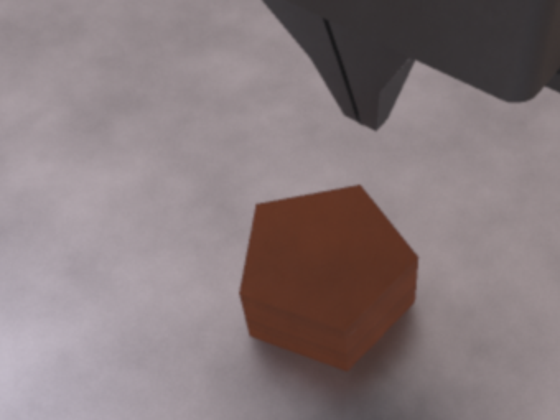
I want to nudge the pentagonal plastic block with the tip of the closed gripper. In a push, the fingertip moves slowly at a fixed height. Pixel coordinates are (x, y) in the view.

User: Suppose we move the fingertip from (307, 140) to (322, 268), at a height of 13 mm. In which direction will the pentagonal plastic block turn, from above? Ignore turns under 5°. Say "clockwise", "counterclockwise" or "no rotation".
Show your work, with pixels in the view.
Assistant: In the view, it goes mostly down.
The center of mass is at (325, 274). Projected to the push's height, it's at (326, 278).
The push's line passes through the center of mass.
Pushing down, through the center of mass, slides it with almost no turn.
Answer: no rotation
